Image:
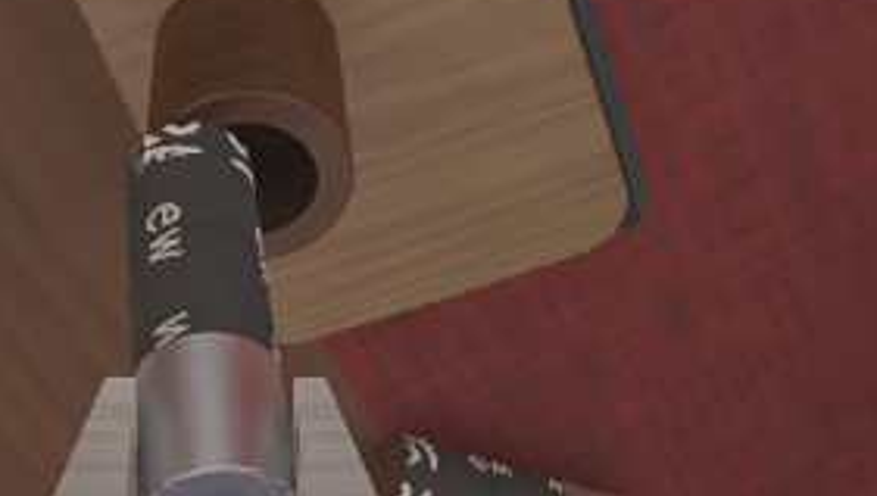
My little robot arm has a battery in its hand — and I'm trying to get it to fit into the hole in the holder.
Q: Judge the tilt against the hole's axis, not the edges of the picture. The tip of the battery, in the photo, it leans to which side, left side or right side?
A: left

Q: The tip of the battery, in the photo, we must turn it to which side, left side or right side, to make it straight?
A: right

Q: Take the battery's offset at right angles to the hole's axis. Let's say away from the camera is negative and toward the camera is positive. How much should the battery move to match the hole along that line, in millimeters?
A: -5 mm

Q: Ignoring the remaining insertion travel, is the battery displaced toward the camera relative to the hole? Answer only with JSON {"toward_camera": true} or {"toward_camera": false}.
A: {"toward_camera": true}

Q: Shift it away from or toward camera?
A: Away

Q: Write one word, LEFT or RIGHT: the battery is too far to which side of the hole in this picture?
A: LEFT

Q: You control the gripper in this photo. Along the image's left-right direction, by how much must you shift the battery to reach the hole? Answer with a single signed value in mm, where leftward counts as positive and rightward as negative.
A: -7 mm

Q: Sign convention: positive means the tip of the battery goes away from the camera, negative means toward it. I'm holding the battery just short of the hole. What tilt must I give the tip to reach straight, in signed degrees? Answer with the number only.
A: 4.3
